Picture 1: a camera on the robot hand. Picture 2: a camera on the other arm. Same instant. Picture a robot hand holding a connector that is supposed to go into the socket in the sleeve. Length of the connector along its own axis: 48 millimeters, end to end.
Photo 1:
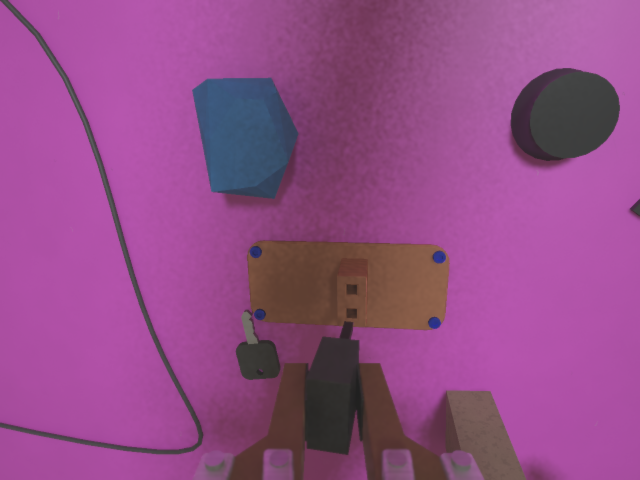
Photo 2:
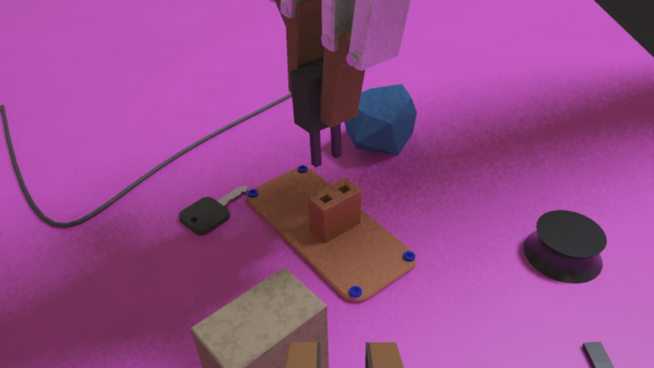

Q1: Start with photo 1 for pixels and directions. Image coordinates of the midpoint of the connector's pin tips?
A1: (348, 338)

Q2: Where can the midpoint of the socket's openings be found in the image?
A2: (351, 302)

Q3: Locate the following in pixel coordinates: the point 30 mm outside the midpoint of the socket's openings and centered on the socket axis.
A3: (347, 336)

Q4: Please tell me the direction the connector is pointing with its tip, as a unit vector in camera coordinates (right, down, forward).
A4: [0.20, -0.27, 0.94]

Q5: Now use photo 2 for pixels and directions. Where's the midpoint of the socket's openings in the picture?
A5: (334, 193)

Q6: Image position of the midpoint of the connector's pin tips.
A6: (326, 160)

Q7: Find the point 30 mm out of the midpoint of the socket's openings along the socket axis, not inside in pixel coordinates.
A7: (334, 145)

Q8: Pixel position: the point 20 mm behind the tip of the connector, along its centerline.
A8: (325, 123)

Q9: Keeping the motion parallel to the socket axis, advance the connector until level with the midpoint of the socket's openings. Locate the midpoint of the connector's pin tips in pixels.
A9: (327, 197)

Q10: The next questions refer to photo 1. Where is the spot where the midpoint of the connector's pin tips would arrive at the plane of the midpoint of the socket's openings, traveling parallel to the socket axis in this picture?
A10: (351, 312)

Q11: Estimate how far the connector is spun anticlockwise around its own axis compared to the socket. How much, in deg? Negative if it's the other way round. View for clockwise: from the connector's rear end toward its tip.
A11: -1

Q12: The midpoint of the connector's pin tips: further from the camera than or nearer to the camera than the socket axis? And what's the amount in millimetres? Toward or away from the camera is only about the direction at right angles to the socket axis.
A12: 4.8 mm further

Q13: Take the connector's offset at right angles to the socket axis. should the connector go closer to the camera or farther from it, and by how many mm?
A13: closer to the camera, 4.8 mm

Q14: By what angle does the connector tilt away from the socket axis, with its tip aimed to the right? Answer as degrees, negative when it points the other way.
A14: 4
